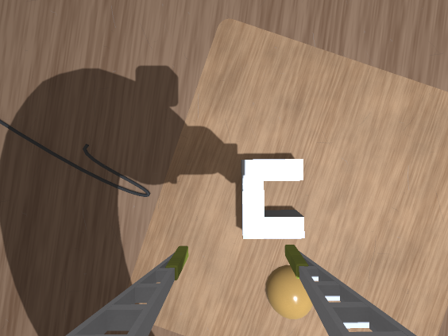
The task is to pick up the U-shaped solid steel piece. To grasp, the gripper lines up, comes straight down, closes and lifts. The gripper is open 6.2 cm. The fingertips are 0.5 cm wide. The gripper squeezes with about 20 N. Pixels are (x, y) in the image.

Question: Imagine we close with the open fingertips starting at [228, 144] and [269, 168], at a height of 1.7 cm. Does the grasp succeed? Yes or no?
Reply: No
